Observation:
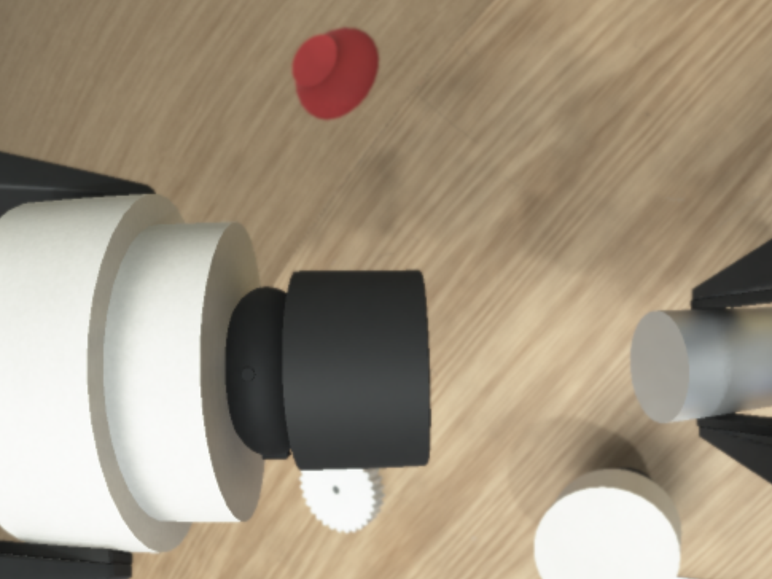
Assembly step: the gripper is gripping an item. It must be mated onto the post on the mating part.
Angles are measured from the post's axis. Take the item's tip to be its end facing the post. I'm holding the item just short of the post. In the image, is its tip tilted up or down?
Down
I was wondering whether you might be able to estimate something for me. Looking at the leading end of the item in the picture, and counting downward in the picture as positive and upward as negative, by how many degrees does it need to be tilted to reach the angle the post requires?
-2.1°
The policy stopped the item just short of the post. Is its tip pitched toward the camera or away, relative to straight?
Its tip is pitched toward the camera.
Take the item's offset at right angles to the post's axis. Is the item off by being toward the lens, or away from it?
Toward the lens, 9 mm.
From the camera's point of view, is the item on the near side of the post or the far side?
The near side.
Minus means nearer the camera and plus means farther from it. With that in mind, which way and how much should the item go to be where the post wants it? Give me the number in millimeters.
+9 mm
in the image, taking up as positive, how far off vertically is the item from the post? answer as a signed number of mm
+3 mm
